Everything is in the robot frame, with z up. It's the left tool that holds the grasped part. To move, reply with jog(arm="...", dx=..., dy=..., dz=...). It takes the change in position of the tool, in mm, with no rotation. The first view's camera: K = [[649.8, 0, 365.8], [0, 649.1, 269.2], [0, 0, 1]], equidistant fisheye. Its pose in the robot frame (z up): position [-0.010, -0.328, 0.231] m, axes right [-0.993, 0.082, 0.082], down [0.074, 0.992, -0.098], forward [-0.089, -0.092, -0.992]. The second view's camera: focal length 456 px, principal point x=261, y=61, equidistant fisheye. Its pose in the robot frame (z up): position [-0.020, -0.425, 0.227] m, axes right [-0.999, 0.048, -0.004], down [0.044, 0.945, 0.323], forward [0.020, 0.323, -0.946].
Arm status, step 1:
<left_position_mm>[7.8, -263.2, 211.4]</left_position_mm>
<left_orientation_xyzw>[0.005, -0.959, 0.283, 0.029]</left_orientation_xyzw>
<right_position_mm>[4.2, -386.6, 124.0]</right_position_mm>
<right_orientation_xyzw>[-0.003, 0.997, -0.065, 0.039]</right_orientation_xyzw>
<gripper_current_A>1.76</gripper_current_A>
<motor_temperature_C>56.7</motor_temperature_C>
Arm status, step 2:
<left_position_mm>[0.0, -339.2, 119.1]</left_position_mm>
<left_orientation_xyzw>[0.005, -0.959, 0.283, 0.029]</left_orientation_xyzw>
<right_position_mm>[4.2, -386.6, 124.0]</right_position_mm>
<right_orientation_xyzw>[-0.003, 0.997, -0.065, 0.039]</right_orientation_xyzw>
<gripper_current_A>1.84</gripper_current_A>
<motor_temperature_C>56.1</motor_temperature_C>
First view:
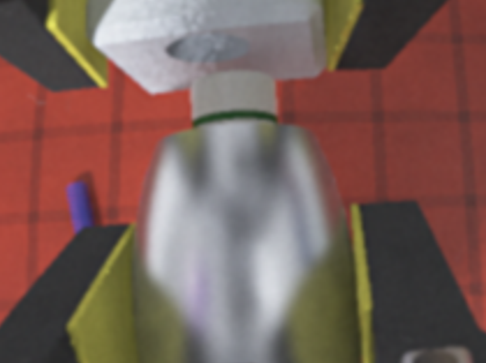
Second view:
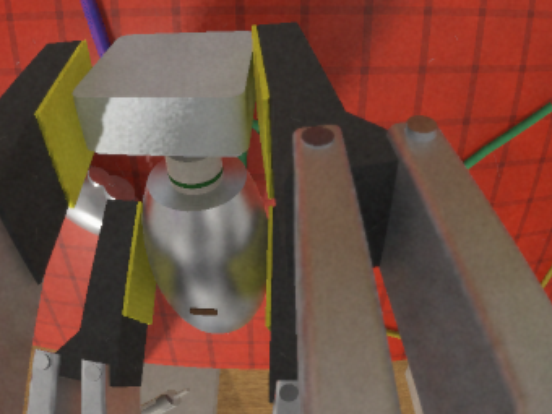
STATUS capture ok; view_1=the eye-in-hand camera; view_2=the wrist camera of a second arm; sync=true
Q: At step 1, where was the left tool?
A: [7.8, -263.2, 211.4]
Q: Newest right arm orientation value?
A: [-0.003, 0.997, -0.065, 0.039]
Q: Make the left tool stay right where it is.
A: jog(arm="left", dx=0.0, dy=0.0, dz=0.0)
